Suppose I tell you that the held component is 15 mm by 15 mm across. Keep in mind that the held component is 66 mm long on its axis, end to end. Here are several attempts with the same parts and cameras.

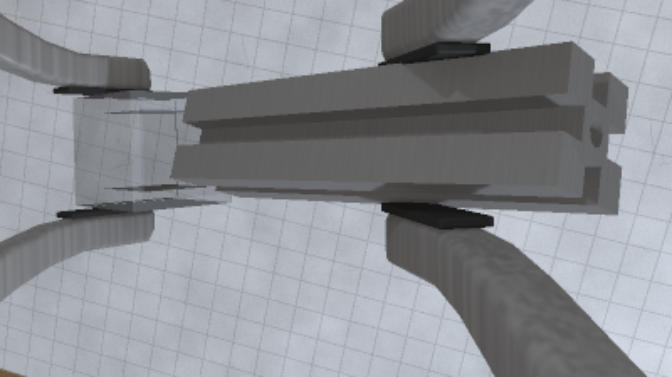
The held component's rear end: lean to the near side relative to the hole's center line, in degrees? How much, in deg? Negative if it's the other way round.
-2
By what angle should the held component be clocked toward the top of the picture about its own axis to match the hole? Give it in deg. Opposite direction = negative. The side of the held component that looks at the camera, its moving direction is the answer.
-16
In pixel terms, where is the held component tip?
(214, 145)
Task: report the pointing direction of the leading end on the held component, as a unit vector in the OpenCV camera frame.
[-0.71, 0.02, 0.70]

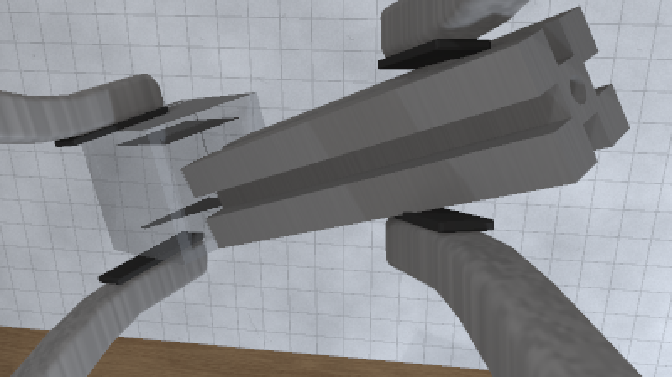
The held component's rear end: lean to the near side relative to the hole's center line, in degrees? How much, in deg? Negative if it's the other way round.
3
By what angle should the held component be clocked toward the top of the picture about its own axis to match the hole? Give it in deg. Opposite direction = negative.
5
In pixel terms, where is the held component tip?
(232, 190)
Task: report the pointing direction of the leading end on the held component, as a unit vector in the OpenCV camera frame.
[-0.63, 0.21, 0.75]

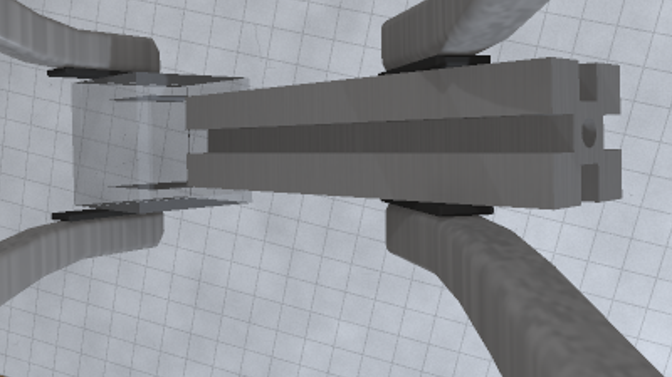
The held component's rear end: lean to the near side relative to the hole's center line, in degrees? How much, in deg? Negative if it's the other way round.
0
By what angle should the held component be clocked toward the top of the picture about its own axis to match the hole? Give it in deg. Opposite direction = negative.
0
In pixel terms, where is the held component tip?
(223, 140)
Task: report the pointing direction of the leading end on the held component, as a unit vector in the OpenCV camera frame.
[-0.68, 0.01, 0.74]

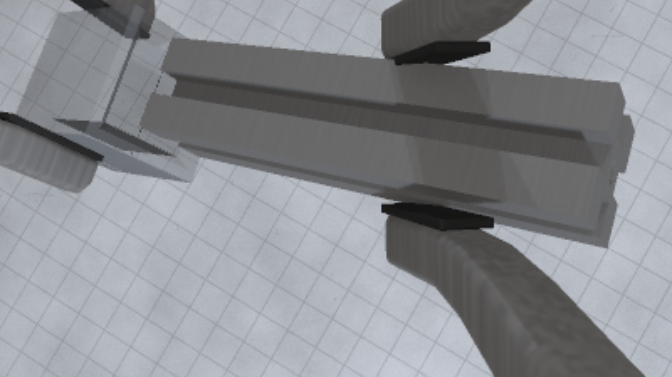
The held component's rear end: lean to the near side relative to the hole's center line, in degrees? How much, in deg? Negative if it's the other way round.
-8
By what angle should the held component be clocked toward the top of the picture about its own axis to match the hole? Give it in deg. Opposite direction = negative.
1
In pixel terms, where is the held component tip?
(186, 99)
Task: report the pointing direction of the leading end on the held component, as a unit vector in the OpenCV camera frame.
[-0.82, -0.16, 0.55]
